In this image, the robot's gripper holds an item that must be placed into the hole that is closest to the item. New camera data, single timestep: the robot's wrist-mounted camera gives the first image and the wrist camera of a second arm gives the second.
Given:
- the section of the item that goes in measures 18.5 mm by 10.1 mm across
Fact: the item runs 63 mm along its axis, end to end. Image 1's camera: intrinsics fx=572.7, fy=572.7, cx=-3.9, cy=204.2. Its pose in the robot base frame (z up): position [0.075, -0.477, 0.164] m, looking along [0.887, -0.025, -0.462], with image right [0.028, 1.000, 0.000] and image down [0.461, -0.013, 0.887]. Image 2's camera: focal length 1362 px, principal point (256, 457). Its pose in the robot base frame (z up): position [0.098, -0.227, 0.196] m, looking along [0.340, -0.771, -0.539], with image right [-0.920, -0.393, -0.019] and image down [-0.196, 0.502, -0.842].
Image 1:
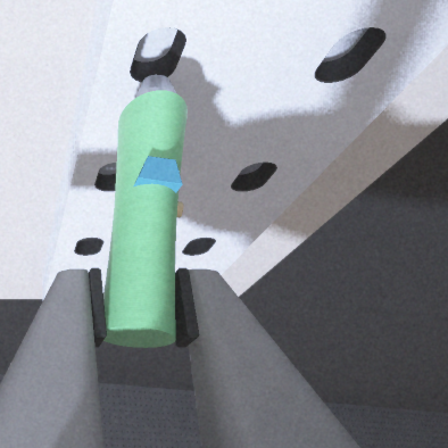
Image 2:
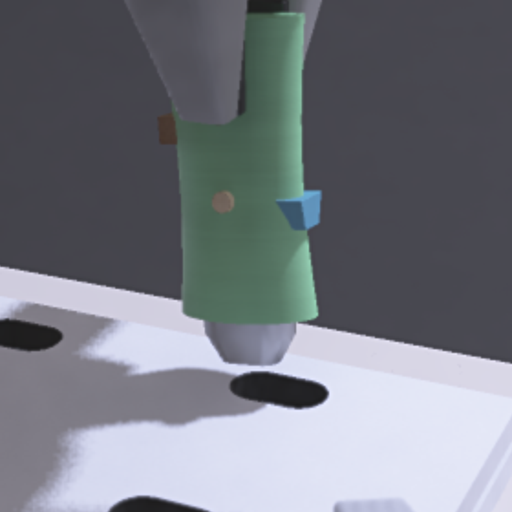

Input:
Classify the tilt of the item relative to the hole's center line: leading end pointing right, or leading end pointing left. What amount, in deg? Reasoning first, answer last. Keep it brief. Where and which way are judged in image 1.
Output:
Leading end at (153, 88)
50 mm back along its center line: (139, 278)
If it were straight, that would be at (183, 273)
The difference has a component of 45.1 px left
At about 4.71 px/mm, that's 45.1 / 4.71 = 9.6 mm
Its back end leans asin(9.6 / 50) = 11° that way, so its leading end points right
Final answer: Right, 11°
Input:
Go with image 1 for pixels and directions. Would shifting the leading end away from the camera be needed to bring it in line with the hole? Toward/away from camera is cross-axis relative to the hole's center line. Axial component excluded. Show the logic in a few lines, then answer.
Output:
Image 1: leading end at (153, 88), hole at (157, 56)
Image 2: leading end at (252, 359), hole at (278, 389)
Let g be the gap along the axis, d the offset away from image 1's camera, and s the offset to the right in image 1
s ≈ -2.0 mm
In image 1 it looks 7.5 mm out along the axis: 0.76 g + 0.65 d + 0.01 s = 7.5
In image 2 it looks -5.1 mm across the axis (right is positive): -1.0 d - 0.08 s = -5.1
Solving: g = 5.4 mm, d = 5.3 mm
Final answer: No
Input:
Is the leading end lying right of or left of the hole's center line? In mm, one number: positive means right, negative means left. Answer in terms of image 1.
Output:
-2.0
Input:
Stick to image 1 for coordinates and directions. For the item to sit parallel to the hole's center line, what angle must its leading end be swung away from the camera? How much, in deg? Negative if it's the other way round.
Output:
3
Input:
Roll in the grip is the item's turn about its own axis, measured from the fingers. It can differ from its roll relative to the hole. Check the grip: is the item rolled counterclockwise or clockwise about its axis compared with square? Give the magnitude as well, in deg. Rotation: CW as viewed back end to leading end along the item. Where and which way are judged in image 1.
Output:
Counterclockwise, 1°
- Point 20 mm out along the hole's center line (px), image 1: (168, 122)
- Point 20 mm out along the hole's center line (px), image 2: (277, 296)
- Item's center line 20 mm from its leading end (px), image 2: (245, 258)
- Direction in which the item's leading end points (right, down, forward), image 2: [0.06, 0.93, 0.36]
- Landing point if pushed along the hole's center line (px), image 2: (252, 383)
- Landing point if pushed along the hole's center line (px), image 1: (151, 72)
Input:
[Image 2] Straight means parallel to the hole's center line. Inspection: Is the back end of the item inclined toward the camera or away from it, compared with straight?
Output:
The back end is inclined 11° away from the camera.
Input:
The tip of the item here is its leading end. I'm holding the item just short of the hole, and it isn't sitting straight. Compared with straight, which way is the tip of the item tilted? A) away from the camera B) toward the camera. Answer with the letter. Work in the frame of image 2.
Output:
B
